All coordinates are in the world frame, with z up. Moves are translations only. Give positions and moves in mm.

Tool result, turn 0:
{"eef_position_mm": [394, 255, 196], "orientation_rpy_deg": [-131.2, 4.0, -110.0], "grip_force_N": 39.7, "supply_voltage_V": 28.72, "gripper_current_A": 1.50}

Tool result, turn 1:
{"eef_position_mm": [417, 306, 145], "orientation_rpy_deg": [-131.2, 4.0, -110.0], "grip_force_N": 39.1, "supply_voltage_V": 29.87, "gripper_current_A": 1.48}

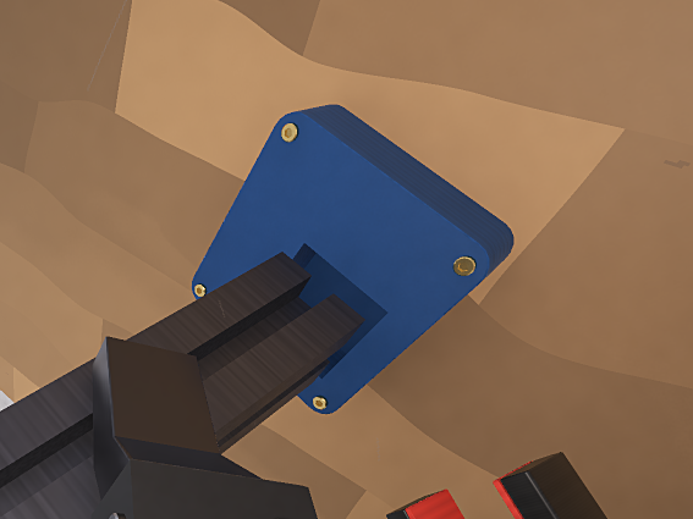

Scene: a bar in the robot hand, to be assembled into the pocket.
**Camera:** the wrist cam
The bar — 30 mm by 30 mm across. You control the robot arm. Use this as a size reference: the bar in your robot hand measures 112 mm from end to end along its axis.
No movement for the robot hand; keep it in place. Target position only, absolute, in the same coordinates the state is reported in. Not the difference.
[417, 306, 145]
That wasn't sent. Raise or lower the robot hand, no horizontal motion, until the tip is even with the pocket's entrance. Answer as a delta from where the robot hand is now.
[0, 0, -11]
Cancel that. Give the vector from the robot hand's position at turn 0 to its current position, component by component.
[23, 51, -51]
